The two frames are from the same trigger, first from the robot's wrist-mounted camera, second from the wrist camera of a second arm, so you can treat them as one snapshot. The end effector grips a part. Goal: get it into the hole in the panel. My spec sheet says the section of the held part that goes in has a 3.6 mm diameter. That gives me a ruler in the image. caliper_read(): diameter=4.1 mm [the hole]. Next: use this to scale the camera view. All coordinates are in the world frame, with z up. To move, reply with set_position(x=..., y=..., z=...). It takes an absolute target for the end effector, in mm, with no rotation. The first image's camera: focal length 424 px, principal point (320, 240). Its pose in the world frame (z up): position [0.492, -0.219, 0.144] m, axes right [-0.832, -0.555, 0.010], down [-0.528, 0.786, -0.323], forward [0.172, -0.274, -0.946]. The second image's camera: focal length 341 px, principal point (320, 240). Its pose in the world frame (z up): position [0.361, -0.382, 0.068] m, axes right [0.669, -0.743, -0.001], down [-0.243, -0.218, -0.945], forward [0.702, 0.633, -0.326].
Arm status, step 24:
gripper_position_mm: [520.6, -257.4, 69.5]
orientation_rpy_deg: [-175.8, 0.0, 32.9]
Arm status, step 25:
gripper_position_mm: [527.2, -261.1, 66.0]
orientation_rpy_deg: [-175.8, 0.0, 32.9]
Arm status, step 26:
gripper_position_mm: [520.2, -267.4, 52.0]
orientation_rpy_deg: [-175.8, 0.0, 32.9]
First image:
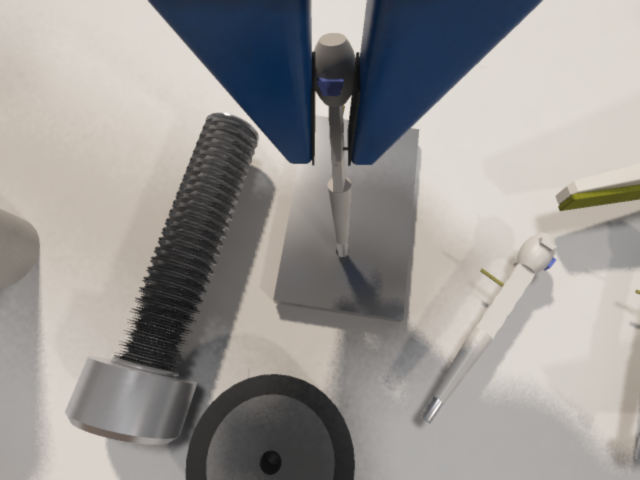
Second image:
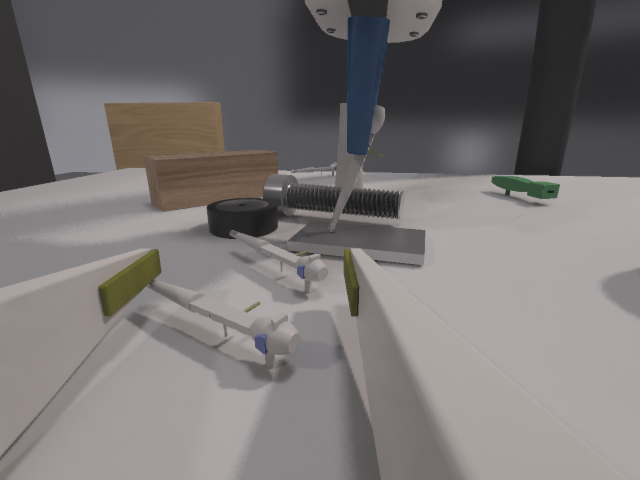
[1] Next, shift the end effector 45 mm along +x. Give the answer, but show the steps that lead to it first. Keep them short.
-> Now at [520.2, -267.4, 52.0]
Move by [45.0, 0.0, 0.0]
x: 520.2 + 45.0 = 565.2
y: -267.4 + 0.0 = -267.4
z: 52.0 + 0.0 = 52.0
Final answer: set_position(x=565.2, y=-267.4, z=52.0)

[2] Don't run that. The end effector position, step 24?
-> [520.6, -257.4, 69.5]

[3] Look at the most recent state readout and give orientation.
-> [-175.8, 0.0, 32.9]

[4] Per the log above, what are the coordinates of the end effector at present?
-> [520.2, -267.4, 52.0]
